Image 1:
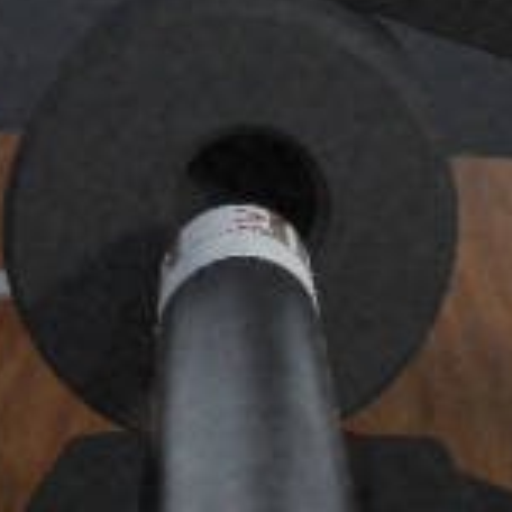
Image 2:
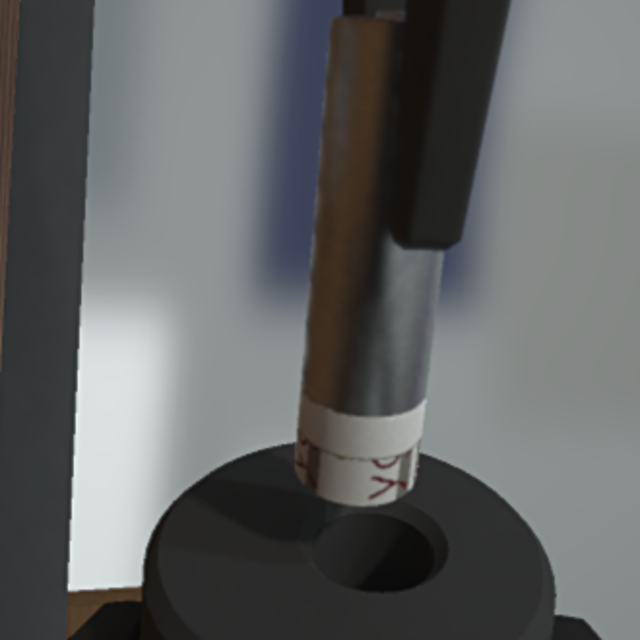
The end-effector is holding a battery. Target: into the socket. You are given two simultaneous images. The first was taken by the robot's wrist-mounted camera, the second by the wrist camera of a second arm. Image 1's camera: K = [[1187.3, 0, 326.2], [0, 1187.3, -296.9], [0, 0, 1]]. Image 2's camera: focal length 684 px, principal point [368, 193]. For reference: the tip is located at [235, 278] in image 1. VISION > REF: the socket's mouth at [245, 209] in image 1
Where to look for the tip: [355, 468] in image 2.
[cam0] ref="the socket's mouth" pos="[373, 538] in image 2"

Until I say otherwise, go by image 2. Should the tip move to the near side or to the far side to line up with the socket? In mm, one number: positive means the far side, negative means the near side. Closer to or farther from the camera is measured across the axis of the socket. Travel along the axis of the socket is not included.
0.4
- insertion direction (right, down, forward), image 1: [-0.04, 0.01, 1.00]
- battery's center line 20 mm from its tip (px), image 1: [241, 368]
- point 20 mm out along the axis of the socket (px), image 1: [240, 282]
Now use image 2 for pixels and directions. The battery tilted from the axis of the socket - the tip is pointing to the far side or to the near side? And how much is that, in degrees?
4° to the far side
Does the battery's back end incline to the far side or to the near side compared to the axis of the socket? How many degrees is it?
4° to the near side
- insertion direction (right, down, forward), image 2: [-0.08, 0.99, 0.14]
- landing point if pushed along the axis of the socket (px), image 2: [349, 538]
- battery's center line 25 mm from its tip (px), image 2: [371, 311]
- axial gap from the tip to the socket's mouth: 11.5 mm
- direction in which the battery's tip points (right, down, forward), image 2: [-0.09, 0.97, 0.21]
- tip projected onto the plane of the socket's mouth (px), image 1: [239, 236]
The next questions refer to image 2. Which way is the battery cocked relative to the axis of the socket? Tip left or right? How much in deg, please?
1° left
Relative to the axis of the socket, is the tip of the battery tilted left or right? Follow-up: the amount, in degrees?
1° left
